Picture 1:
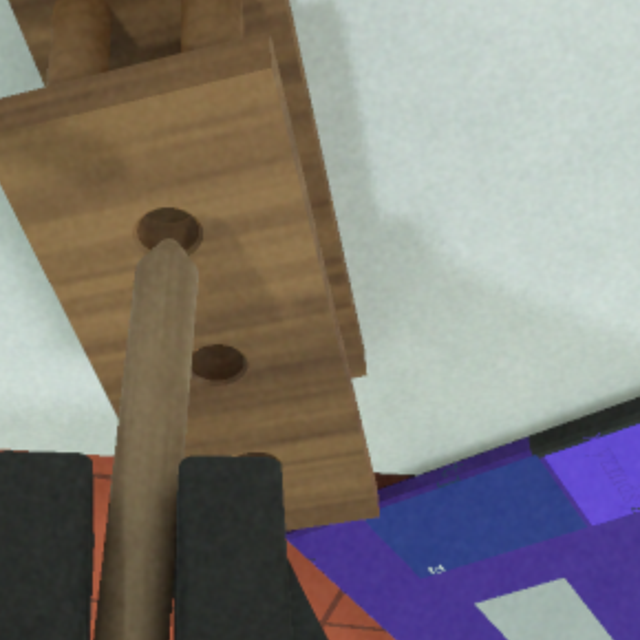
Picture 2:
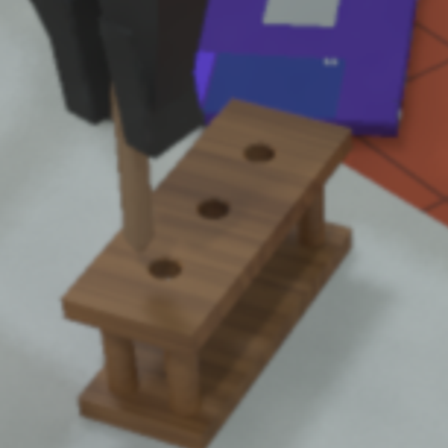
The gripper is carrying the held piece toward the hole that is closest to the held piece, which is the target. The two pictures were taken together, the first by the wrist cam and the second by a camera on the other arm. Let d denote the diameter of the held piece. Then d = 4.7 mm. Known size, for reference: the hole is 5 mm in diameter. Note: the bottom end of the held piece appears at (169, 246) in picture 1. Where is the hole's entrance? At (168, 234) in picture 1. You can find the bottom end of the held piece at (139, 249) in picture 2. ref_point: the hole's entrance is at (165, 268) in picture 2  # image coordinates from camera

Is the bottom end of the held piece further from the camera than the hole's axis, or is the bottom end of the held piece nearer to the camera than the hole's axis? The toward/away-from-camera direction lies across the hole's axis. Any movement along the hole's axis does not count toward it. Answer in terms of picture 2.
nearer

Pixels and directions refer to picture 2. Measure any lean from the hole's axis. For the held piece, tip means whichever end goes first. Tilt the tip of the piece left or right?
Right

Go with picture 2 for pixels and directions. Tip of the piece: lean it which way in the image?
Right

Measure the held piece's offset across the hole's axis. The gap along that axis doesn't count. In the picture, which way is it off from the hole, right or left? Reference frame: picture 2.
left

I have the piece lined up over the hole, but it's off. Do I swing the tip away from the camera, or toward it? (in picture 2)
Toward the camera.

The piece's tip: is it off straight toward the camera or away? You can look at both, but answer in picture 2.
Away, by 2.9°.
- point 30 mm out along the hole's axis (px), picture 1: (165, 548)
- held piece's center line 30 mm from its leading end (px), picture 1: (136, 587)
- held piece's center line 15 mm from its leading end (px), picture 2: (133, 166)
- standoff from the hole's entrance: 6.0 mm
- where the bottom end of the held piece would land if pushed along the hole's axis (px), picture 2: (143, 282)
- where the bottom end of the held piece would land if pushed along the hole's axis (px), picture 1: (169, 190)

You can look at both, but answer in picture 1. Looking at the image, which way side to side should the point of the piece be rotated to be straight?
Left
